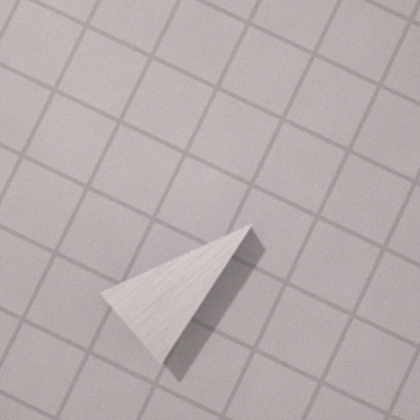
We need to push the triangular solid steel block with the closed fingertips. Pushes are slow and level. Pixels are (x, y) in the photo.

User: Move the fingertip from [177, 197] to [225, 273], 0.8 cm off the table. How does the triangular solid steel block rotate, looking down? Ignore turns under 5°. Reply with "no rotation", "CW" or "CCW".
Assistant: CW
